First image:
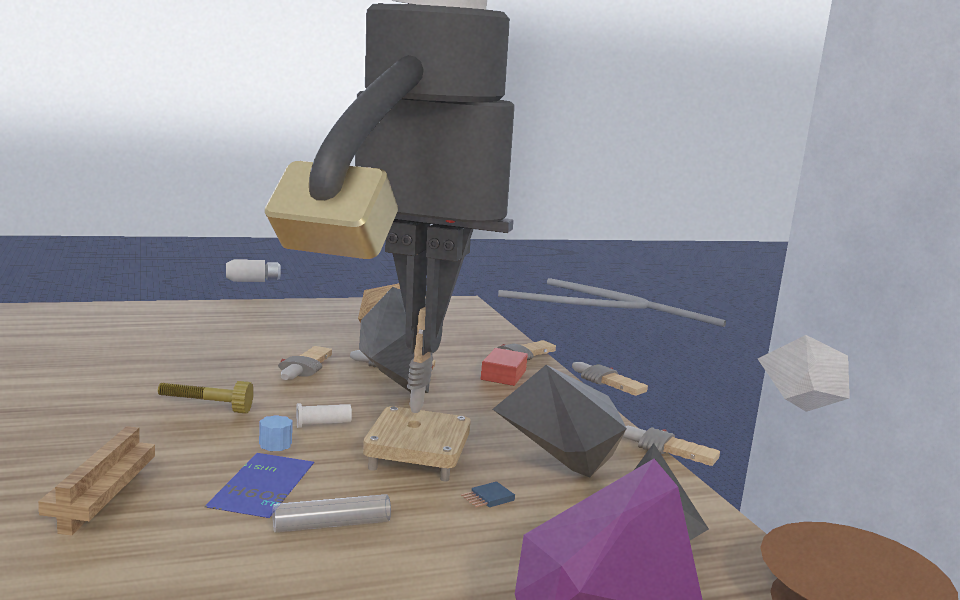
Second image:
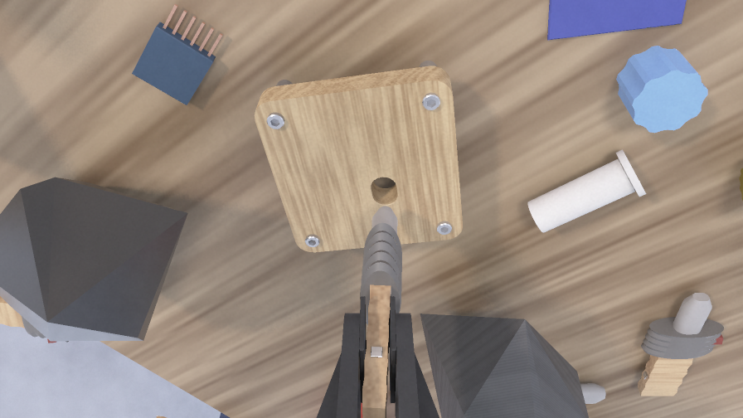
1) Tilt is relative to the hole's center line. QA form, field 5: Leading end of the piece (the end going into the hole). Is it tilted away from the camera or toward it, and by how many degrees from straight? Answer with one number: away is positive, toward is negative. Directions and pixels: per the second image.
-4°
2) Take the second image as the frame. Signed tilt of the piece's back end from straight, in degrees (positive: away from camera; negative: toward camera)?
+4°
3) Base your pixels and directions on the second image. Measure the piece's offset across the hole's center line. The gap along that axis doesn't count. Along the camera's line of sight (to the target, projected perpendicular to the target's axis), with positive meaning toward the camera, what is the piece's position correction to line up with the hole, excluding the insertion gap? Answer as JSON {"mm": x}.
{"mm": 2.2}
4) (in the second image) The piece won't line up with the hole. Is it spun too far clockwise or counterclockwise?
It's spun 9° too far clockwise.
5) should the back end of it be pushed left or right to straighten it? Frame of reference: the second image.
right
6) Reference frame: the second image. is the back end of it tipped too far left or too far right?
left
